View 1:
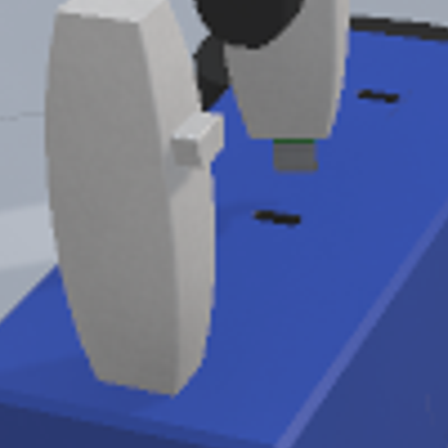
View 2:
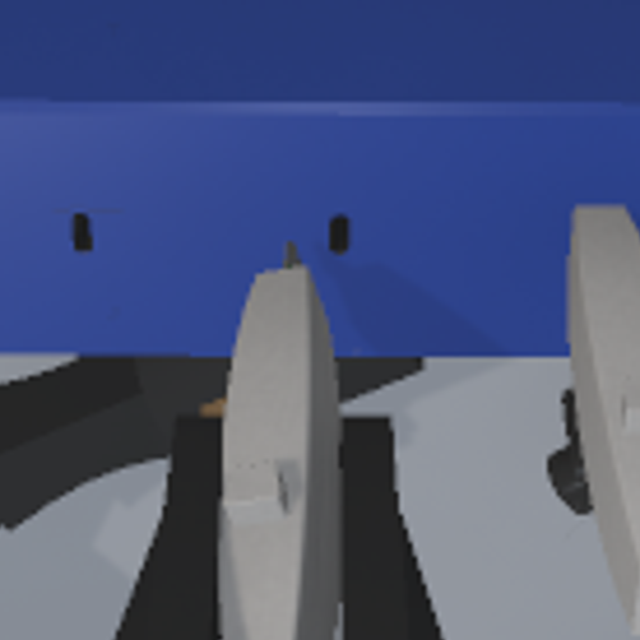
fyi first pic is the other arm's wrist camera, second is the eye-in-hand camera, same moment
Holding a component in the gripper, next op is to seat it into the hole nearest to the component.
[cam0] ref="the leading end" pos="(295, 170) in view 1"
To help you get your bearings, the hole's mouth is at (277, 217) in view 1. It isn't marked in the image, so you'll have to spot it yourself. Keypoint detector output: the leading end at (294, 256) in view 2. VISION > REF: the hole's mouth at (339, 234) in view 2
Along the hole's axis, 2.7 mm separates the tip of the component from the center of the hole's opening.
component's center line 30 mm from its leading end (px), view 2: (278, 587)

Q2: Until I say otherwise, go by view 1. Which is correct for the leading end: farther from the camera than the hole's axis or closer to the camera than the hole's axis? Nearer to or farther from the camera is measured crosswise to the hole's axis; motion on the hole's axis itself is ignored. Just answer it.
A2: farther

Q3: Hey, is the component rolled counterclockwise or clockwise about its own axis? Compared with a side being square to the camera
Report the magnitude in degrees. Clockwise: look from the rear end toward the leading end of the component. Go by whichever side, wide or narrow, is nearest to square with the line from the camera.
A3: Hard to tell from this view: somewhere between 51 degrees clockwise and 8 degrees clockwise. A closer look or another angle would help.
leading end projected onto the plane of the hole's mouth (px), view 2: (295, 233)
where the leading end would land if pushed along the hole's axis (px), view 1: (297, 195)

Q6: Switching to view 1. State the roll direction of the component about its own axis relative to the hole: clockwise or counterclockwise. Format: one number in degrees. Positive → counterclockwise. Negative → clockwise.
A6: +15

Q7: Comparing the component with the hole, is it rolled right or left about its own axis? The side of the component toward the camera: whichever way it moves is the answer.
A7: right

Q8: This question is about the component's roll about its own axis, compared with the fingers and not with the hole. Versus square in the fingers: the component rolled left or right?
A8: right

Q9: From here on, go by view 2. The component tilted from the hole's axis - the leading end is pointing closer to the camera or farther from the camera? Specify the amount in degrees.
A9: 0 degrees
